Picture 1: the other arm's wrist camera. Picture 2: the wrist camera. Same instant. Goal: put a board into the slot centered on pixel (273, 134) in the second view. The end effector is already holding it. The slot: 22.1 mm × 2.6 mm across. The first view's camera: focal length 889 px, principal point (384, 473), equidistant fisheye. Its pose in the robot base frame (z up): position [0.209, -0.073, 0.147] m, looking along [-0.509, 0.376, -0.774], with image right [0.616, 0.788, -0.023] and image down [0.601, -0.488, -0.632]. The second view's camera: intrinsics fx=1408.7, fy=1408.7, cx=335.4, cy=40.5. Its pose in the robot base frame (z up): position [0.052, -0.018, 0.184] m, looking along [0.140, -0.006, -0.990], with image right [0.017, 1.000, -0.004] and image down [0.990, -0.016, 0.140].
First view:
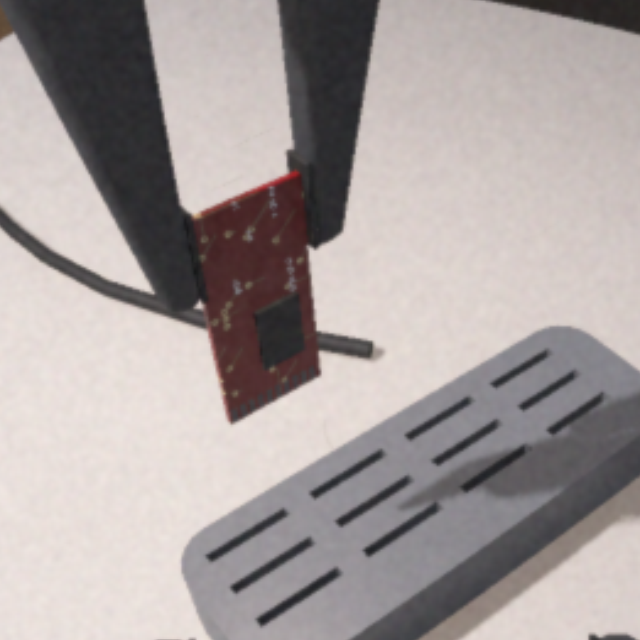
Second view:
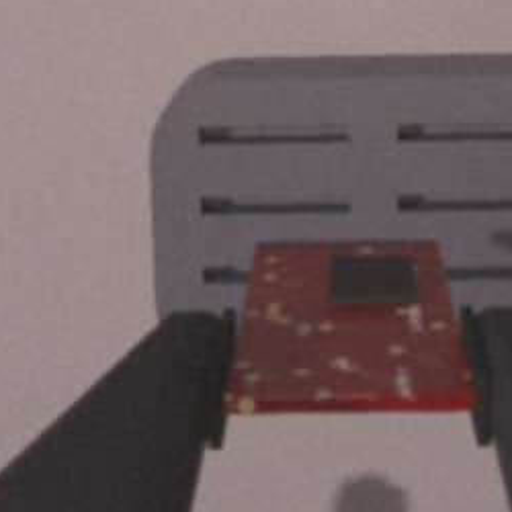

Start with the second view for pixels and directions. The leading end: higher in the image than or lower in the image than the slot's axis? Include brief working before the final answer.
Leading end at (347, 246), slot at (273, 134)
Gap along the axis ≈ 42.1 mm
Pushed straight in, it lands at (345, 165)
Its miss has a component of 30.0 px toward the bottom of the picture
Scale that way ≈ 6.67 px/mm
Offset = 30.0 / 6.67 = 4.5 mm
So: Lower
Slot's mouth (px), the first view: (247, 534)
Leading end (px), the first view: (275, 398)
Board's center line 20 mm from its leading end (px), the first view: (262, 321)
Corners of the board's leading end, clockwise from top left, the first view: (227, 421), (316, 372), (321, 376), (231, 426)
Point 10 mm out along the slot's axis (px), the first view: (241, 509)
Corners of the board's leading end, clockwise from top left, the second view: (257, 240), (436, 238), (436, 251), (257, 254)
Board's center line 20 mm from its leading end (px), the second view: (347, 301)
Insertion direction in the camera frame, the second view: [0.00, -0.14, 0.99]
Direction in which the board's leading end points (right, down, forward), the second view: [0.00, -0.14, 0.99]
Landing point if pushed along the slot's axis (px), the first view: (296, 524)
